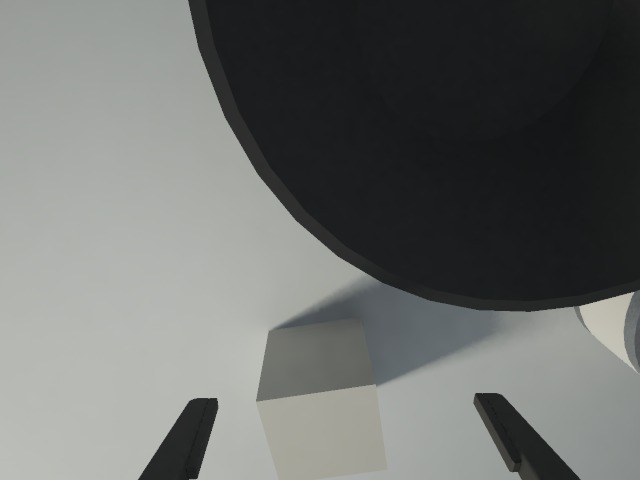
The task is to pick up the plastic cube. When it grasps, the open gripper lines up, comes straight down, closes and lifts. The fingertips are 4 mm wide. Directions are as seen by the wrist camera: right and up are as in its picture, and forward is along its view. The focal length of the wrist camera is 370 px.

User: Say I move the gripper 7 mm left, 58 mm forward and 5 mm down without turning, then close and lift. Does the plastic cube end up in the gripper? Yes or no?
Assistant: Yes

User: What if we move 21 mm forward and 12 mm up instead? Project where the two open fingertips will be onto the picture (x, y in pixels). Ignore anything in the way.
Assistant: (234, 343) and (448, 340)

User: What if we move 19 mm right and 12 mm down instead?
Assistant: (283, 443) and (537, 438)

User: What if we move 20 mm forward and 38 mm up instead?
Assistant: (233, 271) and (450, 268)

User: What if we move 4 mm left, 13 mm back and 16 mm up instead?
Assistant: (187, 363) and (477, 358)

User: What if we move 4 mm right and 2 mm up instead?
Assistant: (231, 395) and (486, 391)

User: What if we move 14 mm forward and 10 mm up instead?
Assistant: (229, 353) and (456, 349)

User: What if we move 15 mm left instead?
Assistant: (167, 402) and (423, 397)
